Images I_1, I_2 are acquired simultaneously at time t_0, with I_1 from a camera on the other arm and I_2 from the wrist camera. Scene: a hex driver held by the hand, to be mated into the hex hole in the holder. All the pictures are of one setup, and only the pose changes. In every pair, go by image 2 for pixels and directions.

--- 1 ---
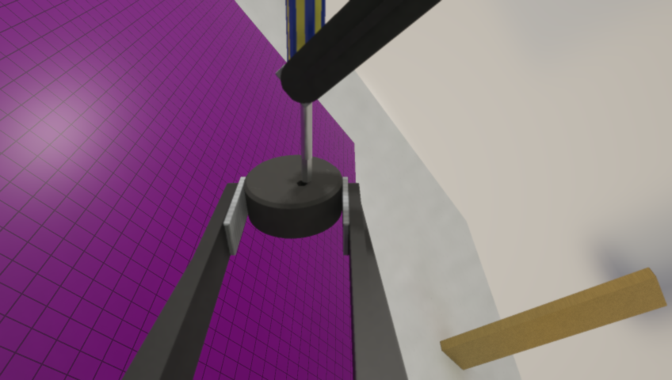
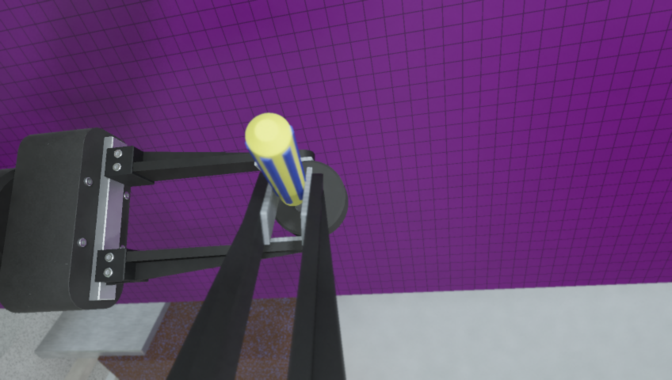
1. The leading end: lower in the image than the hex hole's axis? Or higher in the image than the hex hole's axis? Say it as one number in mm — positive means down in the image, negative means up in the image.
1.7
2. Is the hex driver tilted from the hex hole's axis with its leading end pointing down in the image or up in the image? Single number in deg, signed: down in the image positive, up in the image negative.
-1
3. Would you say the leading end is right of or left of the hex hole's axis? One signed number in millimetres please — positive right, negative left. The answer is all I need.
1.2
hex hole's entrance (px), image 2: (297, 204)

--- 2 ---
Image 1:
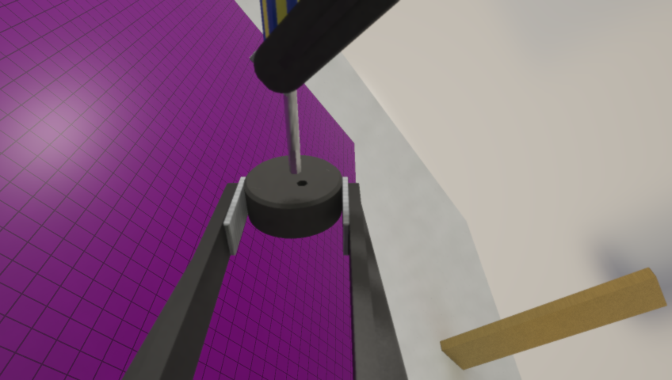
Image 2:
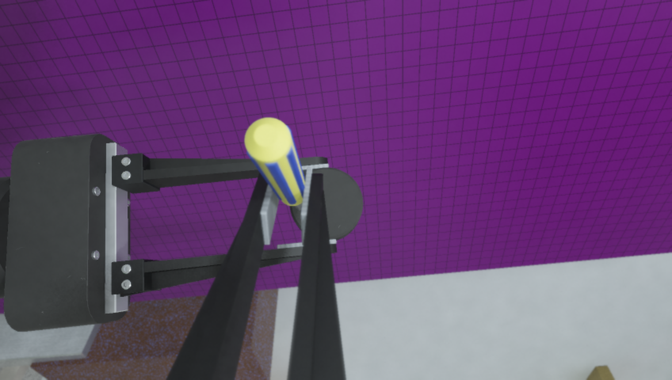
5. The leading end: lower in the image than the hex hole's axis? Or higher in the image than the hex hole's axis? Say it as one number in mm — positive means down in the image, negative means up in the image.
-0.4
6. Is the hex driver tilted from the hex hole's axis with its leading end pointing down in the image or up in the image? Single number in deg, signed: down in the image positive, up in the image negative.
0
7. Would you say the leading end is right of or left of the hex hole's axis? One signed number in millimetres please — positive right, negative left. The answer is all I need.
-9.4
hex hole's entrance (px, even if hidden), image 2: (318, 210)

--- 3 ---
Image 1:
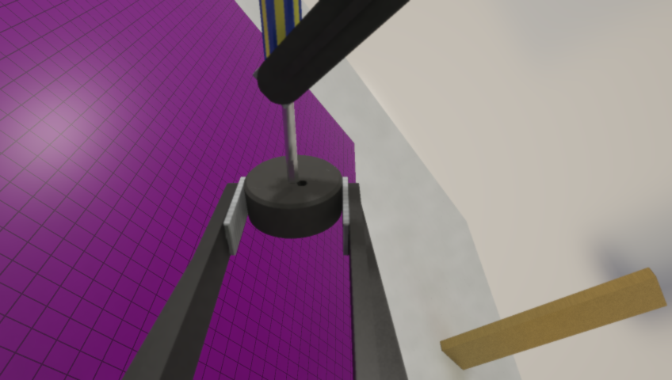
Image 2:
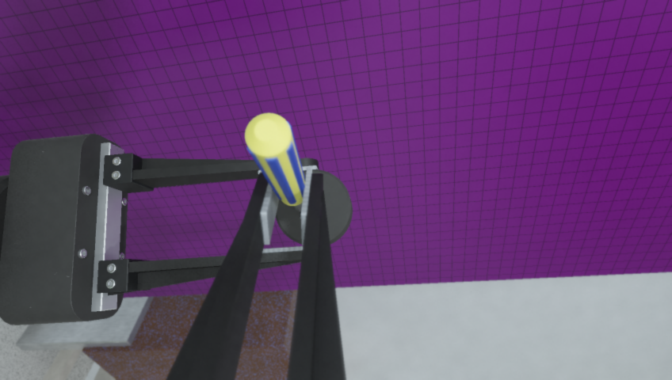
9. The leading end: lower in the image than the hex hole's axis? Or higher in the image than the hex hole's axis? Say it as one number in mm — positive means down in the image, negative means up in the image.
-3.3
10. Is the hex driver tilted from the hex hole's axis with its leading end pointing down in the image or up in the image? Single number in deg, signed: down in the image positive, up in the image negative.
1
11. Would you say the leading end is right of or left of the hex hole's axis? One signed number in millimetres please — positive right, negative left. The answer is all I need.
-1.7
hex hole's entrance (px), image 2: (303, 214)

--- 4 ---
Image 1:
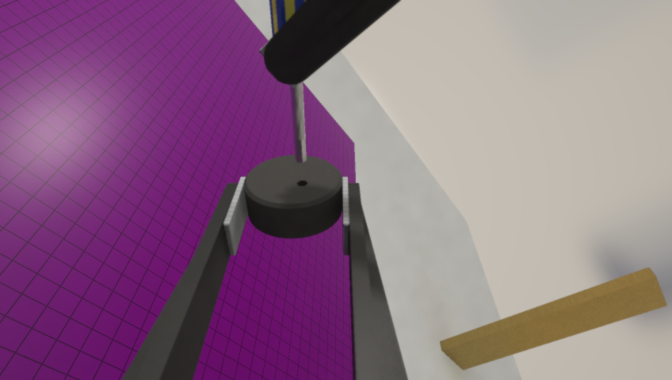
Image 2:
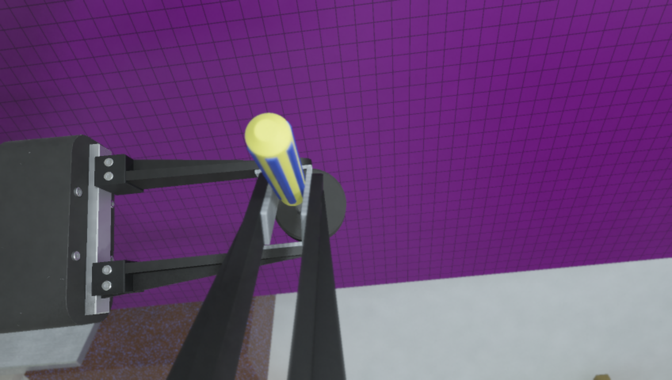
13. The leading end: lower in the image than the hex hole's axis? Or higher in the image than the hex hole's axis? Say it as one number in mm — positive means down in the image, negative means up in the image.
0.0
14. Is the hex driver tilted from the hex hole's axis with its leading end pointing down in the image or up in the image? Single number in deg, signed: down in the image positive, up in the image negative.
0
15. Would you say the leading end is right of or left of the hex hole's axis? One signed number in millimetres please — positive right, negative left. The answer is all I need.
0.0
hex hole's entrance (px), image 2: (301, 211)
